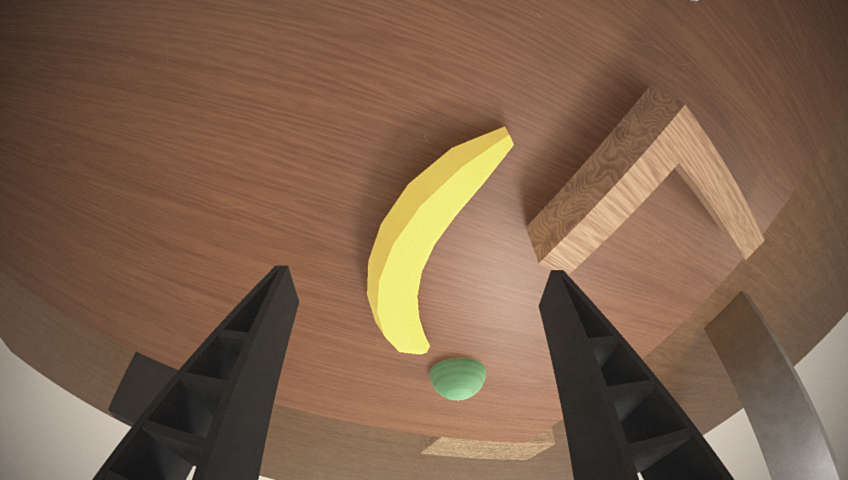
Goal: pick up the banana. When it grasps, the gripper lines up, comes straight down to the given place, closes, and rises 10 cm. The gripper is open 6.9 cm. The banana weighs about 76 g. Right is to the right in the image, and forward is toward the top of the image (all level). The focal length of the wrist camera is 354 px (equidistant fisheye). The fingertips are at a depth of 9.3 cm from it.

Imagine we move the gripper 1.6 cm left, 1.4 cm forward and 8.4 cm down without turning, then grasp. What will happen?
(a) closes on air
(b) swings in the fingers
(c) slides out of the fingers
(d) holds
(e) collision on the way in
e

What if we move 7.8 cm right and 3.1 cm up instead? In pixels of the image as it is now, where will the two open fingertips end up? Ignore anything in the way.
(610, 378) and (775, 342)

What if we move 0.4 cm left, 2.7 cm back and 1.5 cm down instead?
(312, 308) and (505, 312)

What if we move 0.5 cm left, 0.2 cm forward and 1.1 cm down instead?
(287, 251) and (521, 256)

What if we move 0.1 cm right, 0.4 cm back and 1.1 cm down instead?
(309, 268) and (536, 272)

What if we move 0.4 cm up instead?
(290, 294) and (547, 298)

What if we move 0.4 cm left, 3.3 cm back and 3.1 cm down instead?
(324, 288) and (496, 292)
